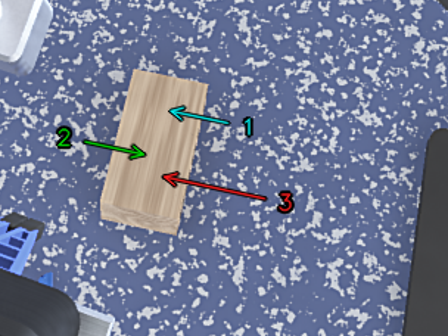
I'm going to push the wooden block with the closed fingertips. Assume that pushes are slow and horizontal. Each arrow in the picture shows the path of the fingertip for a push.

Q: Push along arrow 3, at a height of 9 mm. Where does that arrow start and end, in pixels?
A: From [265, 198] to [164, 177]

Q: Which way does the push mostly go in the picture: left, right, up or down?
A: left

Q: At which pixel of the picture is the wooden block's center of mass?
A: [155, 151]

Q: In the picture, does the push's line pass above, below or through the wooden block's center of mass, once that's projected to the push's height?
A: Below it

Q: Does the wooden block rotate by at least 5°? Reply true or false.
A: true
